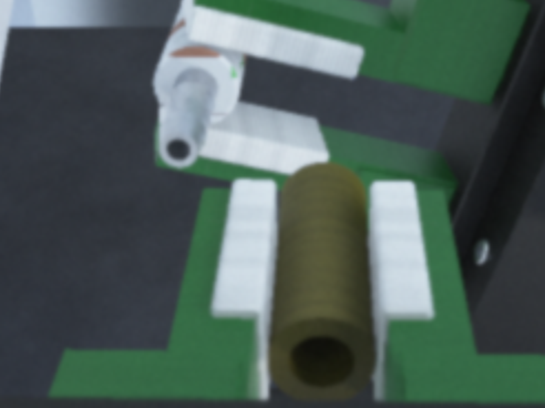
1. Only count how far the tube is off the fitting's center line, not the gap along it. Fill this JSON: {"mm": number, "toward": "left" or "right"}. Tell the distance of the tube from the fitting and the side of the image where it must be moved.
{"mm": 24, "toward": "left"}
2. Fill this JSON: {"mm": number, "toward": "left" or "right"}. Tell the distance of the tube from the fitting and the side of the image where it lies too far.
{"mm": 24, "toward": "right"}
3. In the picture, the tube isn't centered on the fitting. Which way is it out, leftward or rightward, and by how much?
Rightward, 24 mm
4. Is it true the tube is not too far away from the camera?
No
